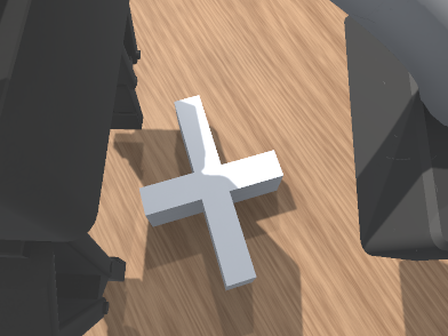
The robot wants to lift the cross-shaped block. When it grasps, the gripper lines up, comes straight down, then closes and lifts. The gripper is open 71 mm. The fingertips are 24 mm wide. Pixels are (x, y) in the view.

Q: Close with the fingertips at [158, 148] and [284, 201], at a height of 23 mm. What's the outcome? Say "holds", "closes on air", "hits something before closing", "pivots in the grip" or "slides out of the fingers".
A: holds
